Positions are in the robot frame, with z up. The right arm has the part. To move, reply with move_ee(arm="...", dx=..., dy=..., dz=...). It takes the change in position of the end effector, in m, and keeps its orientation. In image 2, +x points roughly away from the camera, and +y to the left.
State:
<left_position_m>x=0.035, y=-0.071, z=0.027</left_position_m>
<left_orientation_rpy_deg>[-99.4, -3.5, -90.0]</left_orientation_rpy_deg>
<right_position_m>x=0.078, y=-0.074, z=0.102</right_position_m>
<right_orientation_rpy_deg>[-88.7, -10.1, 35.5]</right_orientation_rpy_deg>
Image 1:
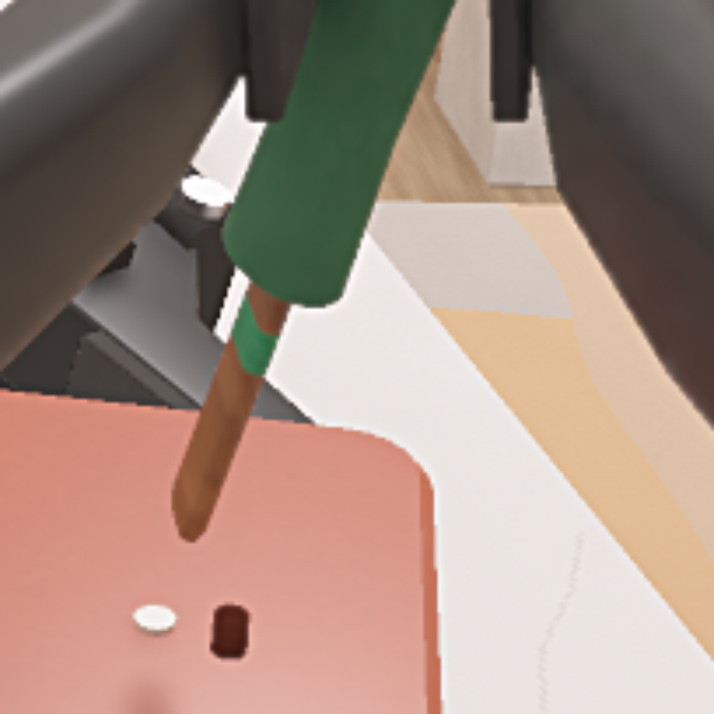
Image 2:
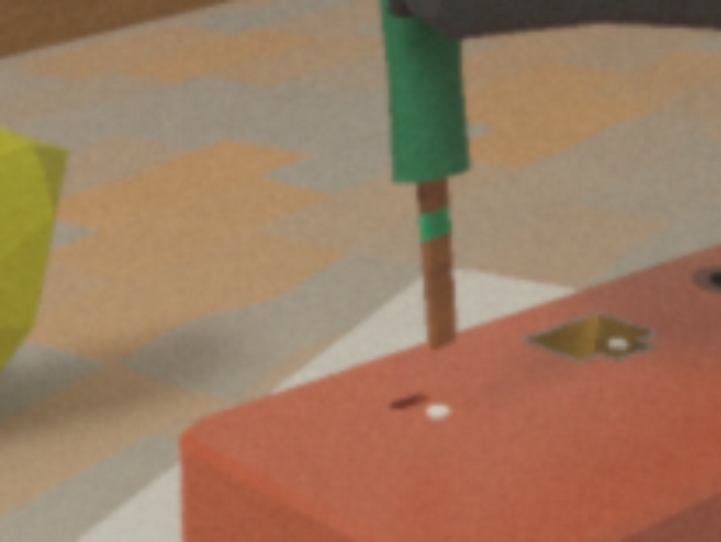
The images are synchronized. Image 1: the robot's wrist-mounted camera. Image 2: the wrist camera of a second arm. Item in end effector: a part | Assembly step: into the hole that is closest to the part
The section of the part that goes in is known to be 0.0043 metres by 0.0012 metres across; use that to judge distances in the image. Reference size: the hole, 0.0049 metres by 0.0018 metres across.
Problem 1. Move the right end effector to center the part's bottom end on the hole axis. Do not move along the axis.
move_ee(arm="right", dx=0.002, dy=0.002, dz=0.000)
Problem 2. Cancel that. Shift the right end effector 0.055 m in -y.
move_ee(arm="right", dx=0.000, dy=-0.055, dz=0.000)
